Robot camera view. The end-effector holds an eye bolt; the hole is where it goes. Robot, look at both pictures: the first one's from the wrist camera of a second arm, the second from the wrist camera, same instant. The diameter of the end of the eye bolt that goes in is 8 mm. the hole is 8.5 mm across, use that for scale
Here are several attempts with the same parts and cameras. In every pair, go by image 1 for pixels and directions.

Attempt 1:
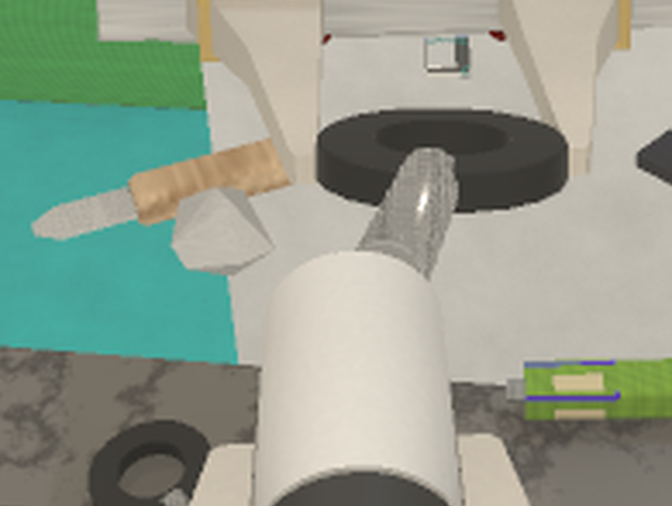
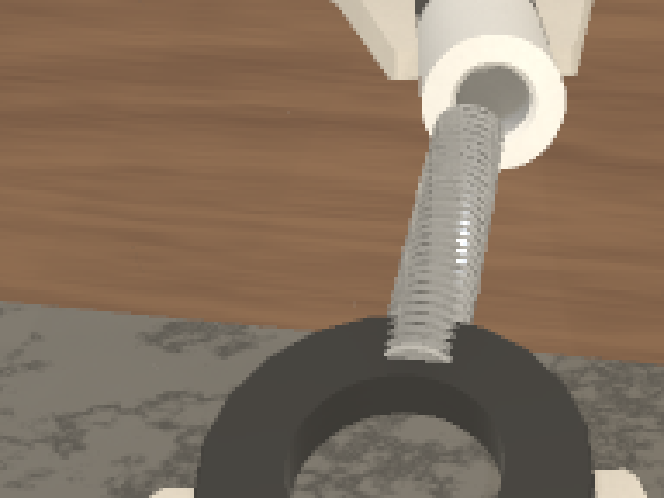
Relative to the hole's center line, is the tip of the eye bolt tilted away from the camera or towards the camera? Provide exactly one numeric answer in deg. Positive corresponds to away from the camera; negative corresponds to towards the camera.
-19
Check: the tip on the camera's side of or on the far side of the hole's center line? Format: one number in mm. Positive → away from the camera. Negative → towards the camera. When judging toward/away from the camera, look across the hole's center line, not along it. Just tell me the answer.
0.7
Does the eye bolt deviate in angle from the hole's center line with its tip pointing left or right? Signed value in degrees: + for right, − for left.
-11
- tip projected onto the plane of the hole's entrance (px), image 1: (388, 328)
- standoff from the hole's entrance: 6.8 mm

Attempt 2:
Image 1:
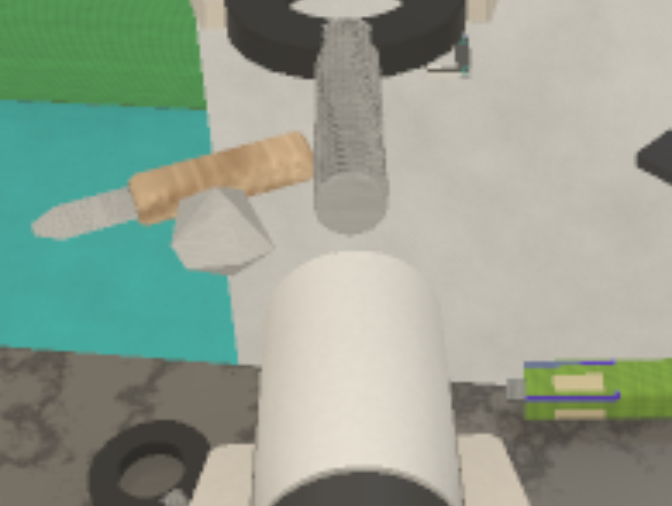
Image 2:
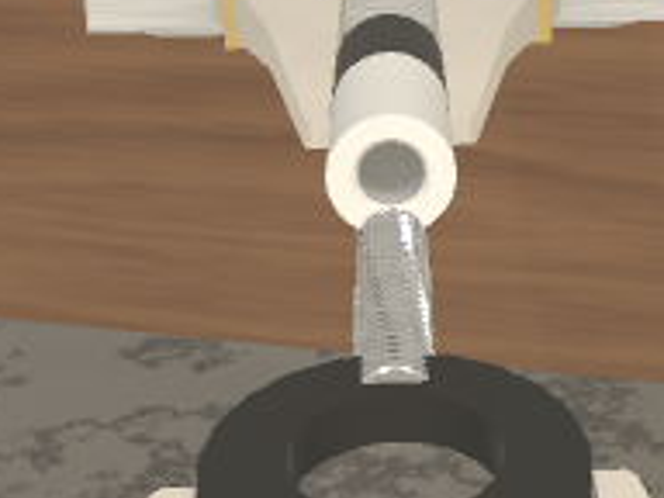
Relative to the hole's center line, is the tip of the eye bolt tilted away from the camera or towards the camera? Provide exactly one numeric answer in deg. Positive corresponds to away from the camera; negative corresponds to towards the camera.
0
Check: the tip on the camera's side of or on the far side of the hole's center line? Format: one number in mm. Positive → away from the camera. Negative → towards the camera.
0.0
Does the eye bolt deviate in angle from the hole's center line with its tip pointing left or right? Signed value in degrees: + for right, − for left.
0
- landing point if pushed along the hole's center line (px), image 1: (353, 324)
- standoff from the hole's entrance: 18.3 mm
